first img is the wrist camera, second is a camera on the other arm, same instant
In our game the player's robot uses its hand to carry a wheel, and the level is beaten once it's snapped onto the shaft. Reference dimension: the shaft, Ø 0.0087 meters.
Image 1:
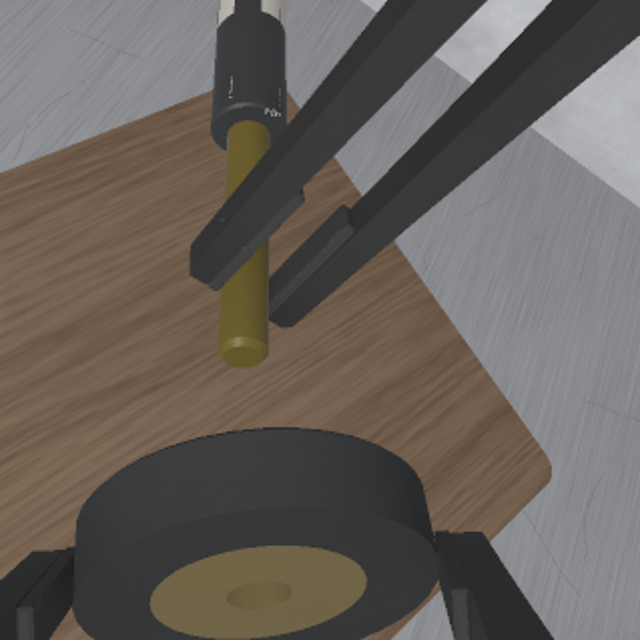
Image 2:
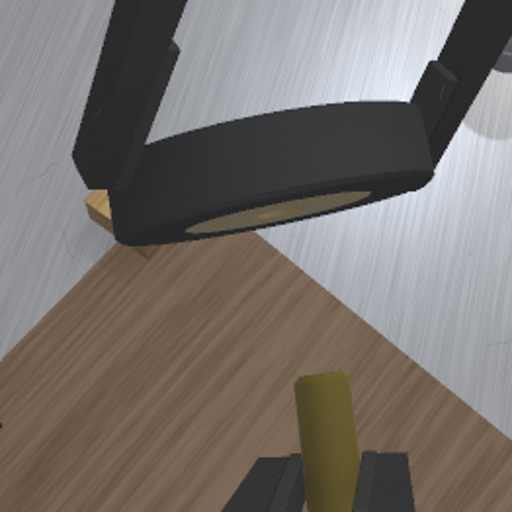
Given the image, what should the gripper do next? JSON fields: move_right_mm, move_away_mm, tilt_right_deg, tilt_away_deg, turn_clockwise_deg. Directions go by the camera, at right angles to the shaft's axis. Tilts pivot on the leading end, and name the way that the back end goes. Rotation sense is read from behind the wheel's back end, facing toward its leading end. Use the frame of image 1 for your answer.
{"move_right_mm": -2.1, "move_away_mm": -3.7, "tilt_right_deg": -6, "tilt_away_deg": 1, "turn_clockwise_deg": 0}
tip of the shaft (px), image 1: (242, 357)
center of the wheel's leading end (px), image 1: (252, 517)
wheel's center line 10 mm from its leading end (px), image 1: (258, 583)
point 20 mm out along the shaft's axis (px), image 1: (239, 469)
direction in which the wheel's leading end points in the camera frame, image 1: [-0.11, -0.69, 0.72]
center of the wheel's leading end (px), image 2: (279, 212)
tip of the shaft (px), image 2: (320, 373)
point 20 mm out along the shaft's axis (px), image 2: (305, 244)
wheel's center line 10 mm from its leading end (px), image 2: (268, 153)
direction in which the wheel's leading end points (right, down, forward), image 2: [0.21, 0.95, -0.21]
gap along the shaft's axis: 26 mm
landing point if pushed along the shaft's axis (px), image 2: (297, 376)
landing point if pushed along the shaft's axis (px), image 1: (255, 369)
